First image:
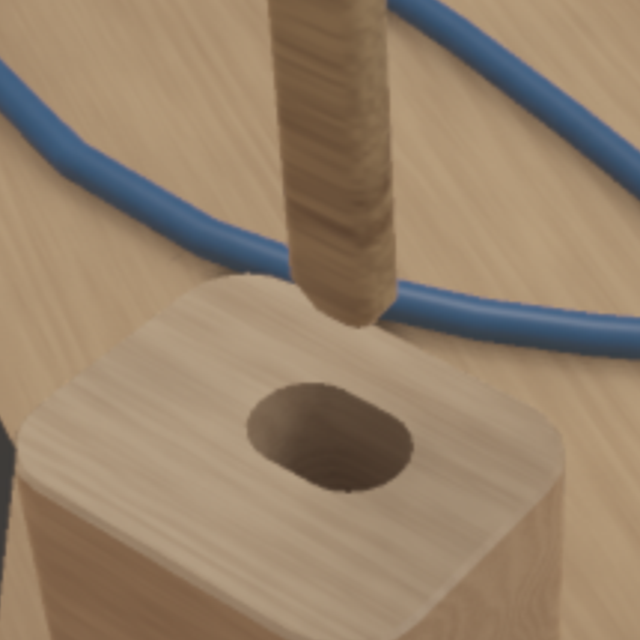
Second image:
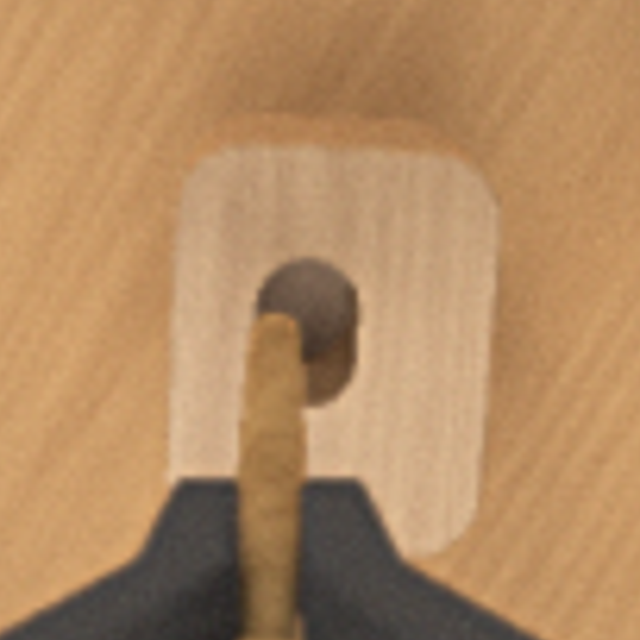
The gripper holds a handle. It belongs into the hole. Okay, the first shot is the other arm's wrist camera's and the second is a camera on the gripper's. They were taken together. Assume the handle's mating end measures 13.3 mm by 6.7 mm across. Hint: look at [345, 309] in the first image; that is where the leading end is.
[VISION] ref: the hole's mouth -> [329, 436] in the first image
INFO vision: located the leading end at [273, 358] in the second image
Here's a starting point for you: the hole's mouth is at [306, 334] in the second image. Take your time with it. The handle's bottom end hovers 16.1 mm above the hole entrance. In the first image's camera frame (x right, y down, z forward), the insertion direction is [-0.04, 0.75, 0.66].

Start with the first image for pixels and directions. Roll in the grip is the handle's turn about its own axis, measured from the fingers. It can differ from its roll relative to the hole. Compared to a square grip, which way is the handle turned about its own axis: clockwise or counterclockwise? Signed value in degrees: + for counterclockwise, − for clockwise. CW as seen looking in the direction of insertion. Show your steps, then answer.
Across its leading end, its midline runs from [317, 295] to [372, 323]
Square in the fingers, that would run from [316, 296] to [373, 322]
So it's rolled about 2° clockwise
So: -2
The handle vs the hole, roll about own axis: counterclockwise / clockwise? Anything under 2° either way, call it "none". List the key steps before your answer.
Across its leading end, its midline runs from [317, 295] to [372, 323]
Matched to the hole, that would run from [317, 295] to [372, 323]
So it's rolled about 0°
So: none
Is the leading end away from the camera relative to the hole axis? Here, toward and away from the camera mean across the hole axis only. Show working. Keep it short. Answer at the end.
Leading end at [345, 309], hole at [329, 436]
Gap along the axis ≈ 16.1 mm
Pushed straight in, it lands at [351, 413]
Its miss has a component of 21.0 px away from the camera
Scale that way ≈ 6.03 px/mm
Offset = 21.0 / 6.03 = 3.5 mm
So: yes
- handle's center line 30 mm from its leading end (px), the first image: [331, 87]
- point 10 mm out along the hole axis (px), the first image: [325, 372]
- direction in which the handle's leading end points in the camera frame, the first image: [-0.04, 0.75, 0.66]
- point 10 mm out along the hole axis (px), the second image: [307, 348]
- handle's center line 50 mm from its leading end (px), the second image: [271, 456]
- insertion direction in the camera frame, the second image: [0.02, -0.25, 0.97]
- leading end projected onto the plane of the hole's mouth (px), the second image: [273, 335]
